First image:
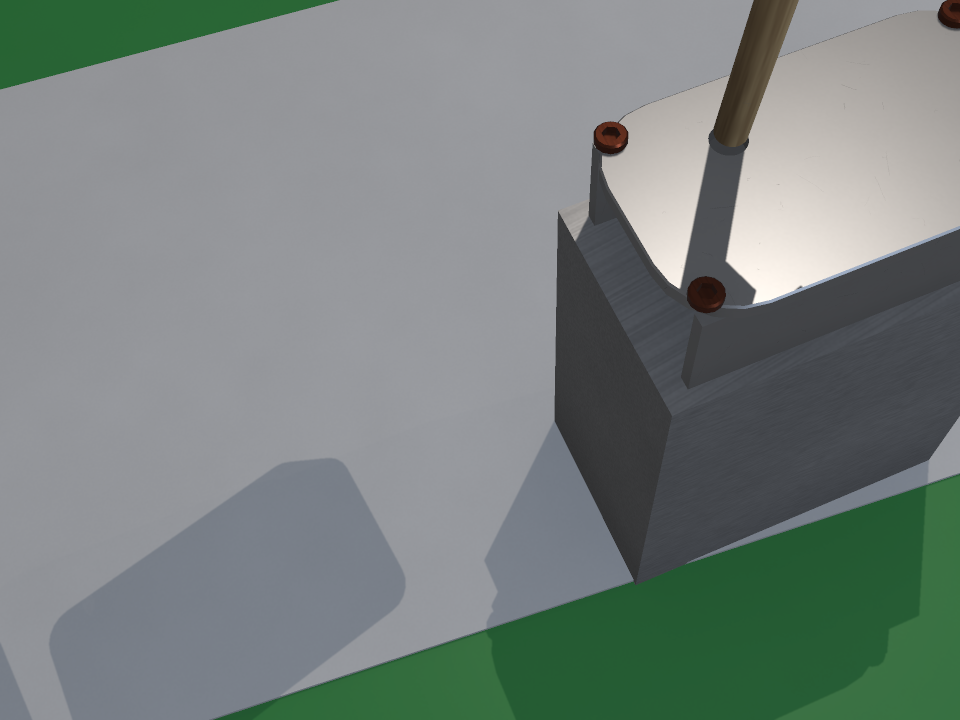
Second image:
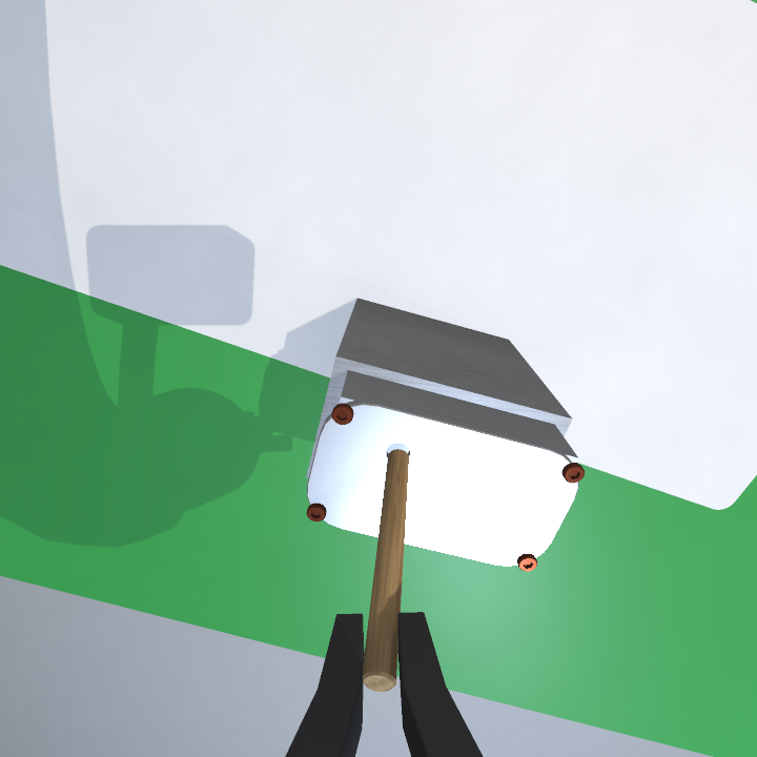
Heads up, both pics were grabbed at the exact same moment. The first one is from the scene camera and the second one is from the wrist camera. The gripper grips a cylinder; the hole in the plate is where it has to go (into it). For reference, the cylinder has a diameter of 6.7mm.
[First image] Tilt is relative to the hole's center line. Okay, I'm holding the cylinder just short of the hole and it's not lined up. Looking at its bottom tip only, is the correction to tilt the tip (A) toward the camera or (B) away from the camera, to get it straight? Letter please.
A
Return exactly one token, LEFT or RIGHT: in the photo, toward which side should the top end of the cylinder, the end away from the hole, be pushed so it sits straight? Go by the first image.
LEFT
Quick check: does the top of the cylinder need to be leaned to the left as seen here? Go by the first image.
Yes.
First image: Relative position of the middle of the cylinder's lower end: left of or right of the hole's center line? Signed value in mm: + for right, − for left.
+0.1
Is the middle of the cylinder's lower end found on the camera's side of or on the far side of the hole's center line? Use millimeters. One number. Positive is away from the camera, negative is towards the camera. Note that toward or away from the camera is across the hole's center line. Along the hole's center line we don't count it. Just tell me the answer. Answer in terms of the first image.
+0.1
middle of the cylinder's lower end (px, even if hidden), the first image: (730, 133)
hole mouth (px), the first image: (728, 139)
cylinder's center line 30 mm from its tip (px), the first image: (764, 35)
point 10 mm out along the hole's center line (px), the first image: (736, 104)
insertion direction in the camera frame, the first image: [0.05, 0.49, 0.87]
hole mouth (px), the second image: (398, 453)
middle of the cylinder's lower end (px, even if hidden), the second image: (398, 456)
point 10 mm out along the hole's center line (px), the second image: (398, 470)
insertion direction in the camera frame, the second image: [0.03, -0.38, 0.92]
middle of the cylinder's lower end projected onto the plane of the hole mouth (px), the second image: (398, 453)
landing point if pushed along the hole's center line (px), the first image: (729, 139)
